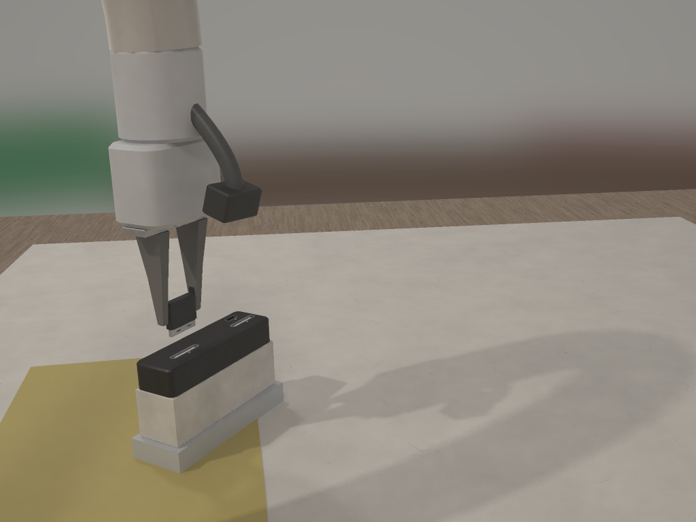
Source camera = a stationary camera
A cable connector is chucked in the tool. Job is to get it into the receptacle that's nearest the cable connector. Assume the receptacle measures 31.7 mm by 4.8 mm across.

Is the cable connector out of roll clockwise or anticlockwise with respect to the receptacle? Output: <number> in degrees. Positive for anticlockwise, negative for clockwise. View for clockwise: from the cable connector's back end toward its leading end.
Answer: 0
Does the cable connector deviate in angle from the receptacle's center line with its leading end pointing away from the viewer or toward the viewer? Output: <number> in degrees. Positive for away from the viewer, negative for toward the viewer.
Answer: 0
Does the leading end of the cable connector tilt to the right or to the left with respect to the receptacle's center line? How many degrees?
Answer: 0 deg
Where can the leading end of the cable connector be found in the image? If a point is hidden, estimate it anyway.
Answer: [182, 330]
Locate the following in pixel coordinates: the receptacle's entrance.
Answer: [184, 351]
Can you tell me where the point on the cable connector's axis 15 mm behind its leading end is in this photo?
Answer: [181, 314]
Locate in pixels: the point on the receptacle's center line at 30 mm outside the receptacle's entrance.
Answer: [181, 318]
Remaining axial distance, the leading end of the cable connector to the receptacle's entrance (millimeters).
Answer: 18.8 mm
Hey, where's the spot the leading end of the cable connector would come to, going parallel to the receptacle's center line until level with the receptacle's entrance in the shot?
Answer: [184, 351]
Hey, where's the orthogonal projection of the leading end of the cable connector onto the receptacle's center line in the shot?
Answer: [182, 330]
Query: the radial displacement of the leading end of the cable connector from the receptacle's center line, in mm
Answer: 0.3 mm
